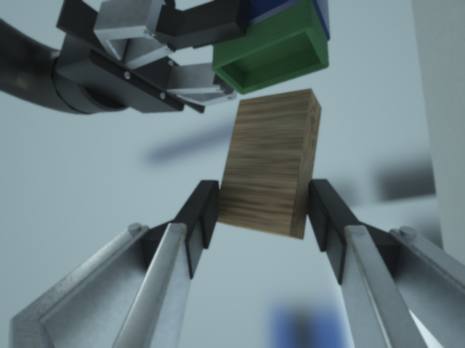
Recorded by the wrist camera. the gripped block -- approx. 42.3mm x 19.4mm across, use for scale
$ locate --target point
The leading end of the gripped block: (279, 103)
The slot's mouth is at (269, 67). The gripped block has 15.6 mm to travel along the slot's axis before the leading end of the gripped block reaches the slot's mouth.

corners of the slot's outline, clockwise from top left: (219, 69), (305, 34), (321, 65), (243, 91)
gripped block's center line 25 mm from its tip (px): (272, 143)
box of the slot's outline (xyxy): [219, 34, 321, 91]
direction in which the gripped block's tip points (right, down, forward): [0.20, -0.95, 0.22]
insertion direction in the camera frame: [0.03, -0.97, 0.22]
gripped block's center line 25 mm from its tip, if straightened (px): (279, 144)
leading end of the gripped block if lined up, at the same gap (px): (269, 93)
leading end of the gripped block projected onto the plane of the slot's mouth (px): (279, 79)

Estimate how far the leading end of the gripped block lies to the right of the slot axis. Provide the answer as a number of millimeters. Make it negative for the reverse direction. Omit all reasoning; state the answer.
6

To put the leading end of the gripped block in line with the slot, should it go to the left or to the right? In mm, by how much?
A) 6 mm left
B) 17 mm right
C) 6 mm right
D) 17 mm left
A

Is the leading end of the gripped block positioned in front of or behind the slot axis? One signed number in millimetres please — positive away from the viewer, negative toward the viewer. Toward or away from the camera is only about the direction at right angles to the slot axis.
11

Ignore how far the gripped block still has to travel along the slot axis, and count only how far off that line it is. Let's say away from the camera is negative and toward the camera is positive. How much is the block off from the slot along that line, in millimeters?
-11 mm

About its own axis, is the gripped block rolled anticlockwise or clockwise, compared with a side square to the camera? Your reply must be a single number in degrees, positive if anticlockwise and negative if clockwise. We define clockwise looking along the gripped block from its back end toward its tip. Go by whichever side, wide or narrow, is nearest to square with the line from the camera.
29

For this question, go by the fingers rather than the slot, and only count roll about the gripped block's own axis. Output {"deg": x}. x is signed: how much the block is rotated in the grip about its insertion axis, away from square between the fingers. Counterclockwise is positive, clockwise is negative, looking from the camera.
{"deg": 27}

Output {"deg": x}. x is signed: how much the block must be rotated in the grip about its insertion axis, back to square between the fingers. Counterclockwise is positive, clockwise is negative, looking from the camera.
{"deg": -27}

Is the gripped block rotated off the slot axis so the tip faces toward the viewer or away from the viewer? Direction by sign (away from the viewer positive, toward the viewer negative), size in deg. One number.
2

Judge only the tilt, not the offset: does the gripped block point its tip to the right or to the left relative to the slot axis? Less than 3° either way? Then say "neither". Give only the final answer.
right

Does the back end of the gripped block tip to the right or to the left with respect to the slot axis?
left
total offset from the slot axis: 12 mm
